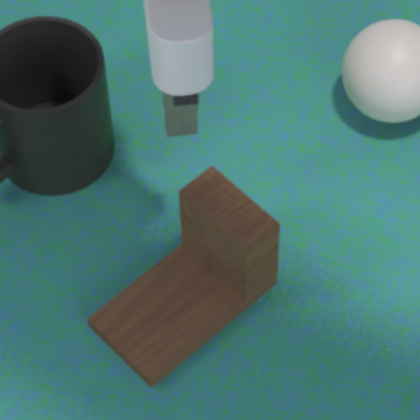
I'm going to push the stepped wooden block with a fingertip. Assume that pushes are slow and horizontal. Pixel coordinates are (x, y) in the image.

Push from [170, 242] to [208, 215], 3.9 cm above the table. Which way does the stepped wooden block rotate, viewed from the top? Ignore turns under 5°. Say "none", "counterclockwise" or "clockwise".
clockwise
